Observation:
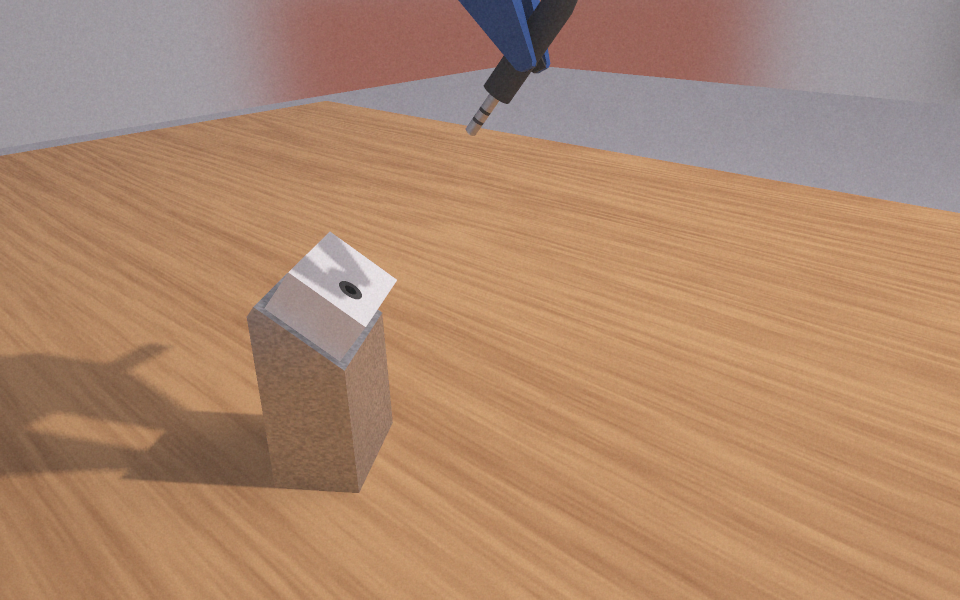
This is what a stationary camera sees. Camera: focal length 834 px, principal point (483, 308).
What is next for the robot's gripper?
Swing the grasped connector's rear end 4 degrees away from the camera, pivoting on its tip. Shift the grasped connector 1.5 mm left and 4.3 mm toward the camera. Then push it straight in.
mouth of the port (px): (350, 290)
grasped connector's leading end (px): (469, 133)
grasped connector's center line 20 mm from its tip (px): (508, 76)
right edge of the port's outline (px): (356, 294)
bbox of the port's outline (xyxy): [344, 285, 356, 294]
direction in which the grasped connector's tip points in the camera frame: [-0.55, 0.69, 0.46]
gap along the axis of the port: 62.5 mm
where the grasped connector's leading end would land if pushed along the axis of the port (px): (358, 287)
